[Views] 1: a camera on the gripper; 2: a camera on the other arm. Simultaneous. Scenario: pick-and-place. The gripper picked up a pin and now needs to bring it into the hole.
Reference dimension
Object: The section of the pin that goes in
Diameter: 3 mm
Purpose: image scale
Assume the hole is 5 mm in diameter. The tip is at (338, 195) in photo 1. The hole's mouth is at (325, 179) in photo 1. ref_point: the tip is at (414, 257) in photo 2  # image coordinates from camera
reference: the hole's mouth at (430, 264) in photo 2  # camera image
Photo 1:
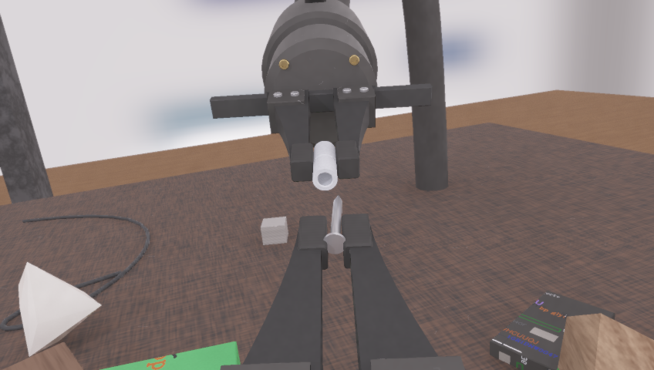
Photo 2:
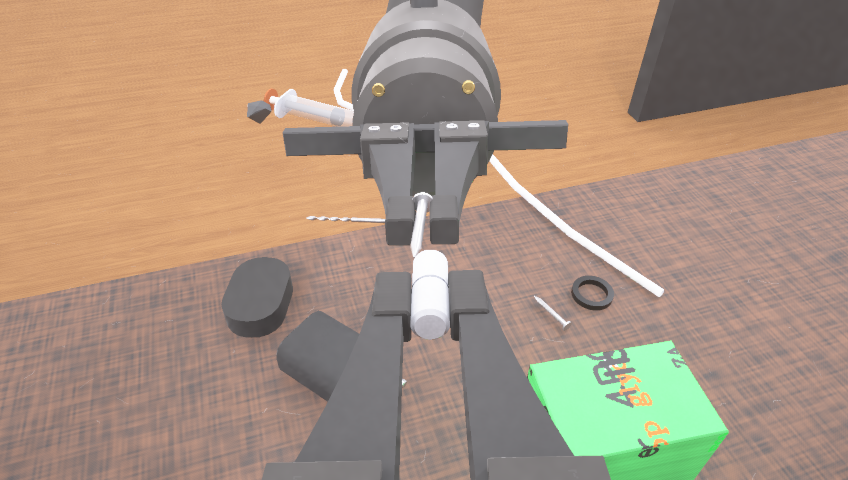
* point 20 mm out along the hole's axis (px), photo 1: (325, 211)
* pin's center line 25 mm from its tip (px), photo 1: (335, 237)
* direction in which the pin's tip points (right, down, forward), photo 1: [0.06, -0.45, 0.89]
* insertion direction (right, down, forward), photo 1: [-0.01, -0.49, 0.87]
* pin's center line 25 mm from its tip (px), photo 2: (422, 207)
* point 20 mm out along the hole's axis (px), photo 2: (430, 224)
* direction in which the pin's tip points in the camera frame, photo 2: [-0.08, 0.56, -0.83]
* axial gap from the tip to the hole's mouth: 7.0 mm
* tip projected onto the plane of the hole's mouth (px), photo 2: (413, 272)
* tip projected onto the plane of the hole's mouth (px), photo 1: (337, 185)

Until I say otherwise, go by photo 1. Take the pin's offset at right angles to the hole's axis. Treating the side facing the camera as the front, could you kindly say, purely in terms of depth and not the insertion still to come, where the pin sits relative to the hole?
Behind it

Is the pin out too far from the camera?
Yes

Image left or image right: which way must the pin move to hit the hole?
Image left

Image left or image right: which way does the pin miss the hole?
Image right

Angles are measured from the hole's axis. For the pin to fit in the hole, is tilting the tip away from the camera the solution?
No
